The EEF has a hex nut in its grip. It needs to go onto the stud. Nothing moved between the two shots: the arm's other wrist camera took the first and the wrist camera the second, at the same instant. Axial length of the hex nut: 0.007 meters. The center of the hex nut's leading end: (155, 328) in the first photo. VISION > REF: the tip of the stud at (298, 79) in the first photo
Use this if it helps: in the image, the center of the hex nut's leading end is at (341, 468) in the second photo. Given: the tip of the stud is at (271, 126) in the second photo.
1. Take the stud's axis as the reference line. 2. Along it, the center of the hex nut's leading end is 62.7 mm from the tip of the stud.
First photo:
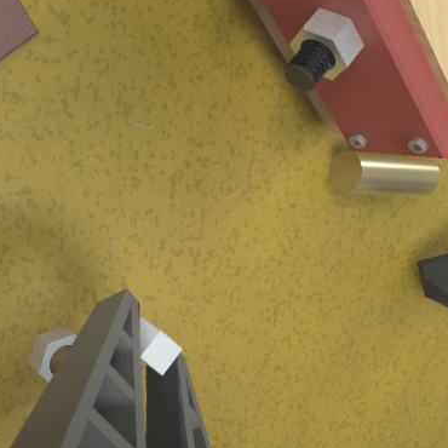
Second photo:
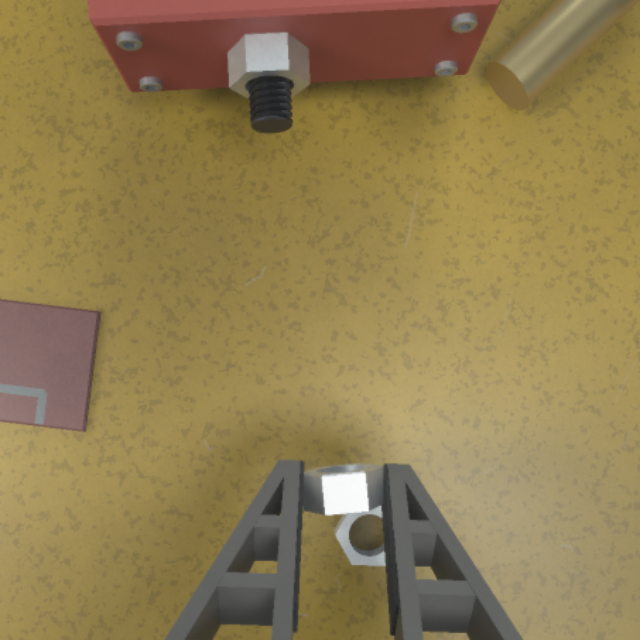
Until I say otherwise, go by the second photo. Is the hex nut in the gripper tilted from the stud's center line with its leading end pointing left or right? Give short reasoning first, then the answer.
Leading end at (341, 468)
10 mm back along its center line: (347, 524)
If it were straight, that would be at (344, 525)
The difference has a component of 2.6 px right
At about 5.63 px/mm, that's 2.6 / 5.63 = 0.5 mm
Its tail end leans asin(0.5 / 10) = 3° that way, so its leading end points left
Final answer: left

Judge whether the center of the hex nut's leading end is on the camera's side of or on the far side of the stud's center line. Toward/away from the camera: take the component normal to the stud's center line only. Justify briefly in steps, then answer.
The second photo: leading end at (341, 468), stud at (271, 126)
The first photo: leading end at (155, 328), stud at (298, 79)
Let g be the gap along the axis, d the offset away from the second photo's camera, and s the offset to the right in the second photo
s ≈ 9.4 mm
In the second photo it looks 57.6 mm out along the axis: 0.94 g + 0.35 d - 0.01 s = 57.6
In the first photo it looks 9.6 mm across the axis (right is positive): -0.55 d + 0.83 s = 9.6
Solving: g = 62.6 mm, d = -3.3 mm
Final answer: camera's side

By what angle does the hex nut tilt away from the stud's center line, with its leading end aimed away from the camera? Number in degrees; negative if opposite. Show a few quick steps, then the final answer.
If it were straight, the hex nut would be seen about 95° from end-on
It's seen about 97° from end-on
Its tail end leans 97 - 95 = 2° away from the camera, so its leading end points towards the camera
Final answer: -2

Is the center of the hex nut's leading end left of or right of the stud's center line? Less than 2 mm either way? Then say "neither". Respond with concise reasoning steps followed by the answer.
Leading end at (341, 468), stud at (271, 126)
Gap along the axis ≈ 62.7 mm
Pushed straight on, it lands at (323, 116)
Its miss has a component of 52.3 px right
Scale that way ≈ 5.55 px/mm
Offset = 52.3 / 5.55 = 9.4 mm
Final answer: right
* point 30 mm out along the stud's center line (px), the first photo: (216, 179)
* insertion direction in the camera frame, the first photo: [0.63, -0.76, 0.16]
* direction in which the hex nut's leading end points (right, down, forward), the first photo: [0.62, -0.78, 0.11]
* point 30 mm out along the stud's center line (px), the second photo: (280, 290)
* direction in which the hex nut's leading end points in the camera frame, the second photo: [-0.10, -0.99, -0.03]
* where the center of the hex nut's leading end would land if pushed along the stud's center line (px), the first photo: (328, 110)
